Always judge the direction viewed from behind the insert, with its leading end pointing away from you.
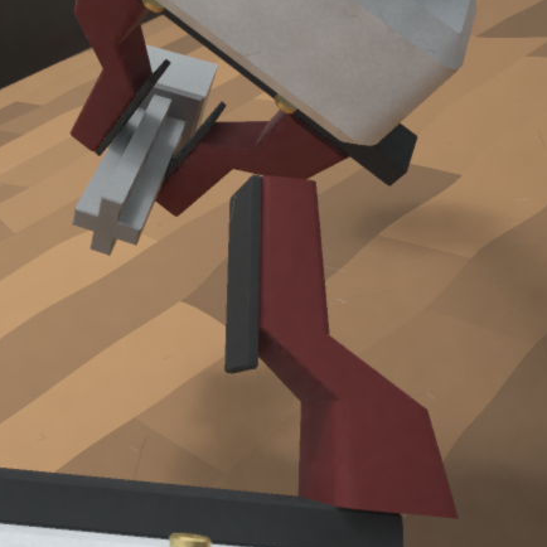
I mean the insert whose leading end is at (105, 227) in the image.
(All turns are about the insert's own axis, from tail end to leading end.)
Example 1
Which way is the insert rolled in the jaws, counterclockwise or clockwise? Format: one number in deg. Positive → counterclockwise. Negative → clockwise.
-21

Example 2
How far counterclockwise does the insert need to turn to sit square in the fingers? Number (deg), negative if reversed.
+21
